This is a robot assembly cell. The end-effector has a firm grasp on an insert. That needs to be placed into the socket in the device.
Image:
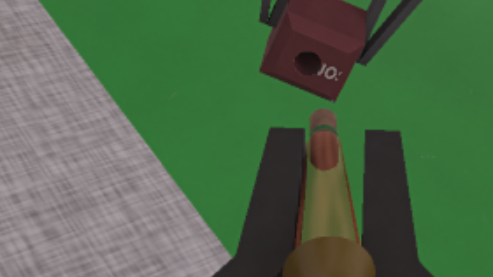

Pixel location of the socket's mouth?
(307, 63)
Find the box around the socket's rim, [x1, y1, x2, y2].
[294, 51, 321, 75]
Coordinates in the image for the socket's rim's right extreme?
(320, 65)
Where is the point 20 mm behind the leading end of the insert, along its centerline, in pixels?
(326, 202)
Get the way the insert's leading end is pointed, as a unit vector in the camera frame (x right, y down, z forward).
[-0.04, -0.40, 0.91]
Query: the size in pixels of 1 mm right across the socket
6.0
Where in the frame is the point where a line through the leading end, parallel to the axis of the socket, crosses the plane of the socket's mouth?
(330, 57)
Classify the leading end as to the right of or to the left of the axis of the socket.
Right
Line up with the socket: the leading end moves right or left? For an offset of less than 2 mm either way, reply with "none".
Left
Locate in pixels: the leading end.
(323, 119)
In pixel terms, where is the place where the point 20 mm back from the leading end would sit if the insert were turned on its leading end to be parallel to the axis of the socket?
(313, 199)
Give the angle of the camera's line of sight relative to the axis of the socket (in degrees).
26.8
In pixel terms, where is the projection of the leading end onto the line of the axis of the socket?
(297, 126)
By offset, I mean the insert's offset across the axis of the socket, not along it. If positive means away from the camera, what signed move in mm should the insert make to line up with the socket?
+1.7 mm
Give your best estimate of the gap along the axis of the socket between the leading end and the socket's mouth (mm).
20.4
